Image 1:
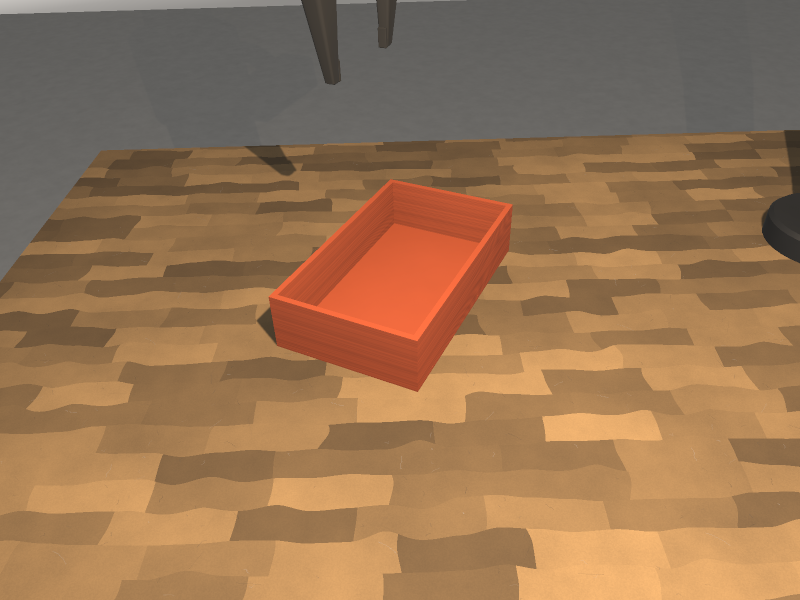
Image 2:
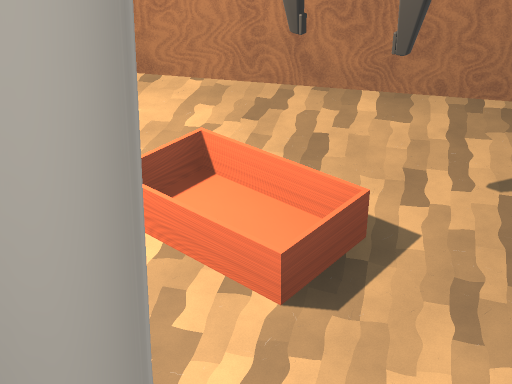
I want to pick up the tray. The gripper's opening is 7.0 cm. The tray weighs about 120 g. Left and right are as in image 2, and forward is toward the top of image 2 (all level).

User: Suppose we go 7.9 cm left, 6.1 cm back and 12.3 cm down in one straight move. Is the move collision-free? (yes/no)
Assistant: no
